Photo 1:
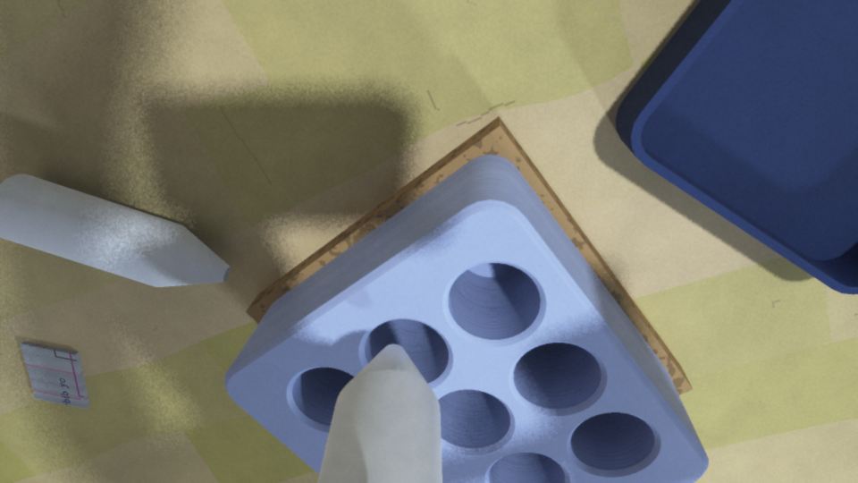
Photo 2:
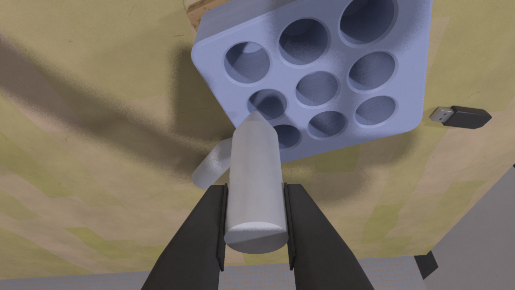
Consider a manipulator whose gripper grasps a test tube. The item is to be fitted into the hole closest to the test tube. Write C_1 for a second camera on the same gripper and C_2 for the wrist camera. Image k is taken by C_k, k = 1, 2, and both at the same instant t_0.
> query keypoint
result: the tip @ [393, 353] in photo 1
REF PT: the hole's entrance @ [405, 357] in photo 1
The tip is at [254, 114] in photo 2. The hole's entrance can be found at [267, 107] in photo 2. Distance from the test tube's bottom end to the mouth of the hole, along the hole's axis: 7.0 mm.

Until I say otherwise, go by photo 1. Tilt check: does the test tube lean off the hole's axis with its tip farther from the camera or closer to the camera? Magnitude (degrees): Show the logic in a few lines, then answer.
If it were straight, the test tube would be seen about 40° from end-on
It's seen about 38° from end-on
Its back end leans 40 - 38 = 2° closer to the camera, so its tip points farther from the camera
So: 2° farther
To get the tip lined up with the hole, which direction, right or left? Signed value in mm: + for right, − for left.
3.3
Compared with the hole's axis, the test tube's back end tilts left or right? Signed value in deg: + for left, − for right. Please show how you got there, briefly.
Tip at [393, 353]
30 mm back along its center line: [384, 447]
If it were straight, that would be at [369, 449]
The difference has a component of 13.7 px right
At about 5.0 px/mm, that's 13.7 / 5.0 = 2.7 mm
Its back end leans asin(2.7 / 30) = 5° that way, so its tip points left
So: -5
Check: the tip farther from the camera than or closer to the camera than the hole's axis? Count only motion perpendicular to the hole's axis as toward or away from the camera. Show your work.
Photo 1: tip at [393, 353], hole at [405, 357]
Photo 2: tip at [254, 114], hole at [267, 107]
Let g be the gap along the axis, d the offset away from photo 1's camera, and s the offset to the right in photo 1
s ≈ -3.3 mm
In photo 1 it looks -0.3 mm out along the axis: 0.65 g + 0.76 d + 0.01 s = -0.3
In photo 2 it looks -7.1 mm across the axis (right is positive): 0.84 d + 0.54 s = -7.1
Solving: g = 7.0 mm, d = -6.3 mm
So: closer
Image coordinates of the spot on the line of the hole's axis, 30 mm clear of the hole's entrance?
[386, 446]
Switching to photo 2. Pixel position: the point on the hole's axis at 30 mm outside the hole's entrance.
[269, 145]
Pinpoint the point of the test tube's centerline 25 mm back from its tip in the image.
[255, 145]
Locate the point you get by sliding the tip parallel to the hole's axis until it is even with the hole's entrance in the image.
[254, 106]
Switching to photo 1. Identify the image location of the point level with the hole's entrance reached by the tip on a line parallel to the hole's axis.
[398, 336]
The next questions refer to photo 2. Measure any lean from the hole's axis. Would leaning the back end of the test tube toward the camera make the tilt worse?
Yes
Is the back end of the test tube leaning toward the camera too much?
Yes
